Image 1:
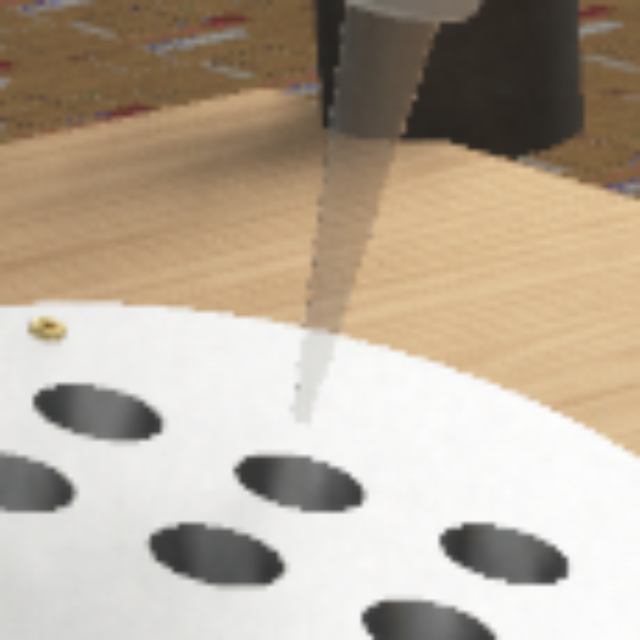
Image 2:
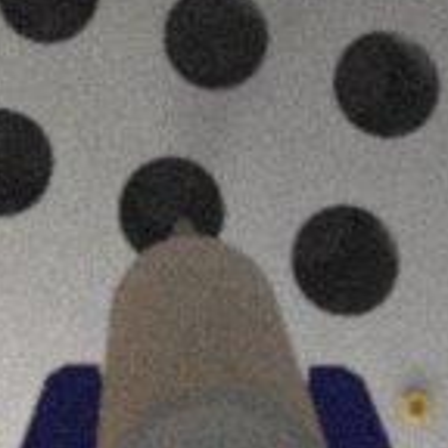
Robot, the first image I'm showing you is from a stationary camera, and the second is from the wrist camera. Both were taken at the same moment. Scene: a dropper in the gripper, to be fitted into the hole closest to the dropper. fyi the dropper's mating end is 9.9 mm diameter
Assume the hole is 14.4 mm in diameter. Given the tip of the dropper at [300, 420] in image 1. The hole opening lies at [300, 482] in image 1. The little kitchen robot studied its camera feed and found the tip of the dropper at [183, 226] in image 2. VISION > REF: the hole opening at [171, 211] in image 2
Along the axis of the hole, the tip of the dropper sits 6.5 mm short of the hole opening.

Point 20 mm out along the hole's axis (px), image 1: [338, 312]
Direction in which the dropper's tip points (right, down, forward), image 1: [-0.23, 0.92, 0.32]
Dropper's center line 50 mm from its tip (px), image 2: [195, 329]
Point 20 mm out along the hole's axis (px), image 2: [174, 231]
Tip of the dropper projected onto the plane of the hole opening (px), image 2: [181, 220]
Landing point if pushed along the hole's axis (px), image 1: [288, 475]
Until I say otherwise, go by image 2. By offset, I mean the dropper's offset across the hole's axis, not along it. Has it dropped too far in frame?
Yes
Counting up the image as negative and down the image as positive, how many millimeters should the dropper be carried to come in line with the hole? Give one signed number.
-1 mm
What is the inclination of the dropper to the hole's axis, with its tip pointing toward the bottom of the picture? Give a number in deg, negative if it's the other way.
-4
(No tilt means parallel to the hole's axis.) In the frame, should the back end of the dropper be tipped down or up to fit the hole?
up
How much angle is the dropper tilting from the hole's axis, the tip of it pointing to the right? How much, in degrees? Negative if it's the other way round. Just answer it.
0
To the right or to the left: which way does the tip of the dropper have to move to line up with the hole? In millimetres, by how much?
Left, 1 mm
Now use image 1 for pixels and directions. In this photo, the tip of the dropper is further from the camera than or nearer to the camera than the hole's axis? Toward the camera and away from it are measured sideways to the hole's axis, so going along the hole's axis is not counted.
Further
